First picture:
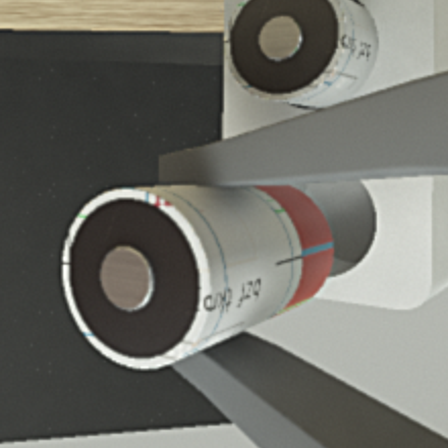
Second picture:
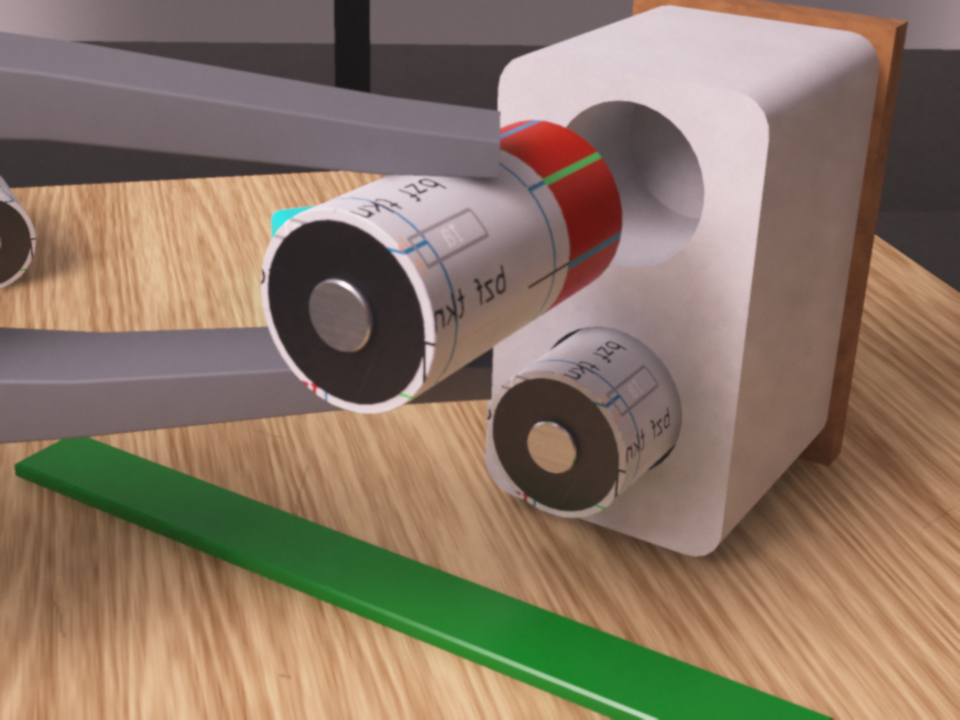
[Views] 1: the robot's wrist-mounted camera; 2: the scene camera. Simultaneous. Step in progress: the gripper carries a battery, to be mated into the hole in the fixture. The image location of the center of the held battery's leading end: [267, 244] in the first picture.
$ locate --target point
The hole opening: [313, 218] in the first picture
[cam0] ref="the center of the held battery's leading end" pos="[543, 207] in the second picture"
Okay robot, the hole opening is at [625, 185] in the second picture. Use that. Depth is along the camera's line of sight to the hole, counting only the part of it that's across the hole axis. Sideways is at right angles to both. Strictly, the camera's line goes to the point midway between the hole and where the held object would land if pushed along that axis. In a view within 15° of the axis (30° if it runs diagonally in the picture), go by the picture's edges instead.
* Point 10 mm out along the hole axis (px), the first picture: [300, 221]
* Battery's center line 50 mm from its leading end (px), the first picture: [161, 270]
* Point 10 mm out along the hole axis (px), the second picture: [602, 198]
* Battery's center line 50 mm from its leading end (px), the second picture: [385, 291]
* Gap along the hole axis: 0.0329 m
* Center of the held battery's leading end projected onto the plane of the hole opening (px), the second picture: [624, 164]
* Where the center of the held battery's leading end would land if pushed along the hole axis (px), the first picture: [315, 233]
